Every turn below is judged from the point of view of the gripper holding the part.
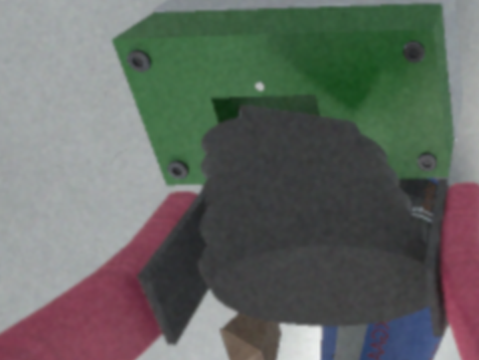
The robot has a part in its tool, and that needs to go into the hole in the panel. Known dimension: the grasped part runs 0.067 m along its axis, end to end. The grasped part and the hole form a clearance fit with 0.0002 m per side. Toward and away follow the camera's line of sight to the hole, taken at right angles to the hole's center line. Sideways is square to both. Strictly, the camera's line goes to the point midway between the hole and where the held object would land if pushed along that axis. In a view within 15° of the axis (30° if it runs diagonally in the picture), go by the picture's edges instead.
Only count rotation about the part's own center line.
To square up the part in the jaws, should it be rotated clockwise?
No
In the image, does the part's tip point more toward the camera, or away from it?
Away
